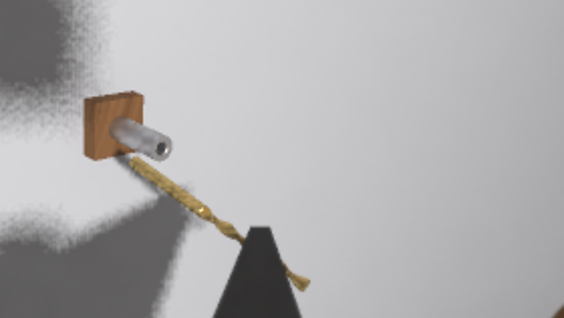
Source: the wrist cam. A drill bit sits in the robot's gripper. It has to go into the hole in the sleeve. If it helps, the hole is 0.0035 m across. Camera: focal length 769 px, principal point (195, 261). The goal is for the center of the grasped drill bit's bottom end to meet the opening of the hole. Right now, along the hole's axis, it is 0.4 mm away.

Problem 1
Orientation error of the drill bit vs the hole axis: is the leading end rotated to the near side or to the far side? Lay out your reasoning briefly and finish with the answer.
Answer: If it were straight, the drill bit would be seen about 42° from end-on
It's seen about 51° from end-on
Its tail end leans 51 - 42 = 9° to the far side, so its leading end points to the near side
Final answer: near side
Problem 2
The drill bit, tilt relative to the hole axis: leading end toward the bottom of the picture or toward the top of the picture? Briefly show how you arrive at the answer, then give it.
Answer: Leading end at (133, 161)
50 mm back along its center line: (272, 262)
If it were straight, that would be at (269, 231)
The difference has a component of 26.6 px toward the bottom of the picture
At about 4.48 px/mm, that's 26.6 / 4.48 = 5.9 mm
Its tail end leans asin(5.9 / 50) = 7° that way, so its leading end points toward the top of the picture
Final answer: up
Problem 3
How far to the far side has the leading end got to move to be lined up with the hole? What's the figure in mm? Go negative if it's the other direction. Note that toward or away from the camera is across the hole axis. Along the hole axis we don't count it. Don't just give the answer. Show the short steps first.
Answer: Leading end at (133, 161), hole at (162, 148)
Gap along the axis ≈ 0.4 mm
Pushed straight in, it lands at (133, 160)
Its miss has a component of 20.9 px to the near side
Scale that way ≈ 2.81 px/mm
Offset = 20.9 / 2.81 = 7.4 mm
Final answer: 7.4
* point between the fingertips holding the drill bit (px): (259, 247)
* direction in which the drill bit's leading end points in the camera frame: [-0.67, -0.53, 0.52]
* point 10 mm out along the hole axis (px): (185, 160)
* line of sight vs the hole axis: 43 degrees
